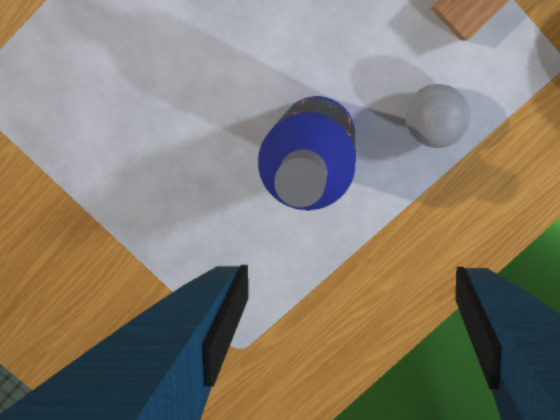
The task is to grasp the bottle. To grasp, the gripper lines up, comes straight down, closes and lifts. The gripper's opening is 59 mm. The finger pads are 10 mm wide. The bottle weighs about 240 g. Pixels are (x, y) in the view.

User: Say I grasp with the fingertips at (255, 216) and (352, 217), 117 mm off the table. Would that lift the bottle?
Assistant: No.
